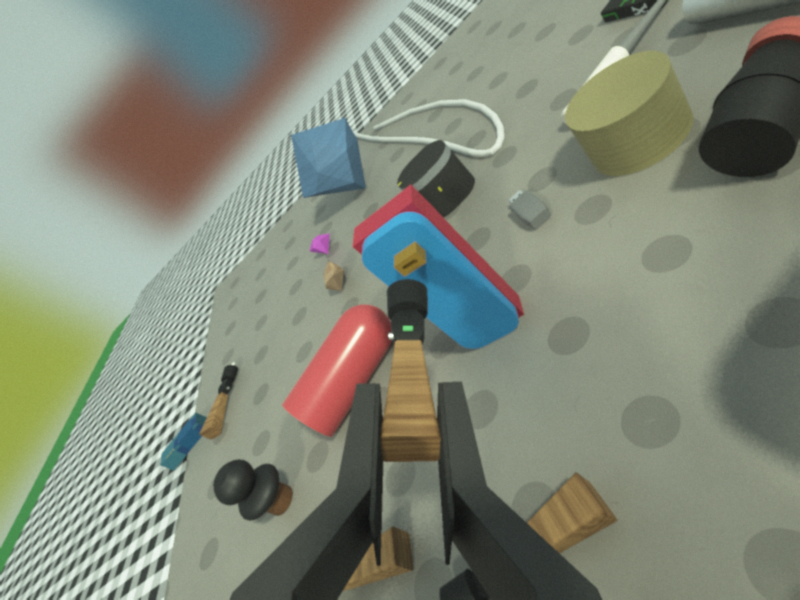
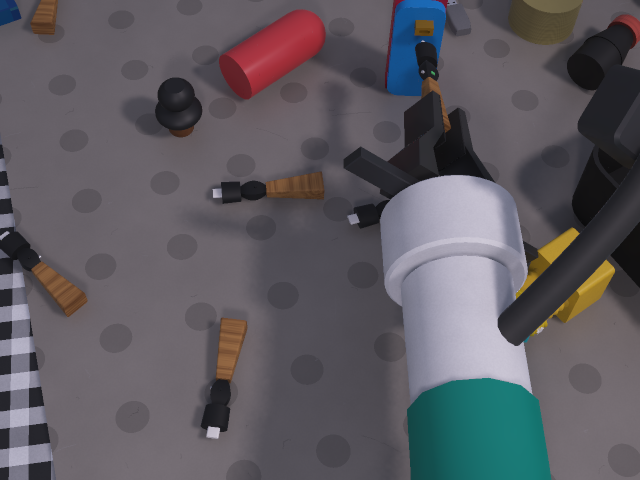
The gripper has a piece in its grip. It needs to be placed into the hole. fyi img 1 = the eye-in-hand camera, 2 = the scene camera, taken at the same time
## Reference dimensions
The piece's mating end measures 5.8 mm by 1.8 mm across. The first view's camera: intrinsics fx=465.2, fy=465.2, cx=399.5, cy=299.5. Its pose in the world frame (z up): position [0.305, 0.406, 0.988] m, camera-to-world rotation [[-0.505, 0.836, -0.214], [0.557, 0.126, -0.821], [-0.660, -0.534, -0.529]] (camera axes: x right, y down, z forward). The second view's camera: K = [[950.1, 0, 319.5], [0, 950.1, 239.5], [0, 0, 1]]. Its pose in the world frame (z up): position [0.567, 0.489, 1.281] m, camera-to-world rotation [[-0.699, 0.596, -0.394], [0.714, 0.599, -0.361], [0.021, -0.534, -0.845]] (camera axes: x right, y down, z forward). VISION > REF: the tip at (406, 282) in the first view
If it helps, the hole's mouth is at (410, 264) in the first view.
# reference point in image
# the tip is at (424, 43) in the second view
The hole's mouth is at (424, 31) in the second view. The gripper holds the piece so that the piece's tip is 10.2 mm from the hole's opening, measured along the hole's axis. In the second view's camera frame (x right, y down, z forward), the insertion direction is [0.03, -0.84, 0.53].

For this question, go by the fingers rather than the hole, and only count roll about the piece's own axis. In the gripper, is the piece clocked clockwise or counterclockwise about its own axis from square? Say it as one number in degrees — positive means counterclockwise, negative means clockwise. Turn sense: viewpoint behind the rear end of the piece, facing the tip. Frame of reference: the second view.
0
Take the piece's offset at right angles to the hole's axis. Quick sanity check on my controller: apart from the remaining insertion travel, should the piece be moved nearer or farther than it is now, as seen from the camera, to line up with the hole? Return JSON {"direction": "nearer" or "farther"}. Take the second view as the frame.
{"direction": "farther"}
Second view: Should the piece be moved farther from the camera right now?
Yes
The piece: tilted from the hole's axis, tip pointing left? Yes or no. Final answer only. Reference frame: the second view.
yes
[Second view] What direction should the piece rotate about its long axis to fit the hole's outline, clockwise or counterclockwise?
counterclockwise
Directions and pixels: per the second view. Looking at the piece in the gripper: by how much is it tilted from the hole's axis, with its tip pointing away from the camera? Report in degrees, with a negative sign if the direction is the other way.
3
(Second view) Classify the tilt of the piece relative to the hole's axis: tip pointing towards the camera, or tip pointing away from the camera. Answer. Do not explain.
away
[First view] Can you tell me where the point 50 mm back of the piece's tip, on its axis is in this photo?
(409, 410)
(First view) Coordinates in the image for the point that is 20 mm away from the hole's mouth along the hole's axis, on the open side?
(411, 306)
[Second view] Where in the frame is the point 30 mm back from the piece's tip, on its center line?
(430, 83)
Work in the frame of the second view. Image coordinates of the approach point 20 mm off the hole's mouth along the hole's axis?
(425, 59)
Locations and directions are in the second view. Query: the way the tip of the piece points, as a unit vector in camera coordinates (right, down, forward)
[-0.02, -0.81, 0.59]
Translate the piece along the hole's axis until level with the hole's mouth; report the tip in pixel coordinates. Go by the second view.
(424, 29)
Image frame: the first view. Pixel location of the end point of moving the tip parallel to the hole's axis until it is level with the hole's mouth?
(406, 261)
